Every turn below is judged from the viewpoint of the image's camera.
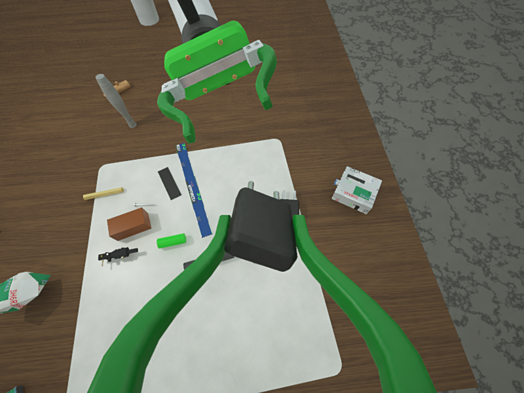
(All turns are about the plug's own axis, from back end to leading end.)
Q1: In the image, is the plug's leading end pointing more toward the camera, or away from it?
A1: away

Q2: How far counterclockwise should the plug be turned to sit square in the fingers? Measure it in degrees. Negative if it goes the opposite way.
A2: 23

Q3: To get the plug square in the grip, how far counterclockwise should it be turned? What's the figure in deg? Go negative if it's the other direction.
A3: 23
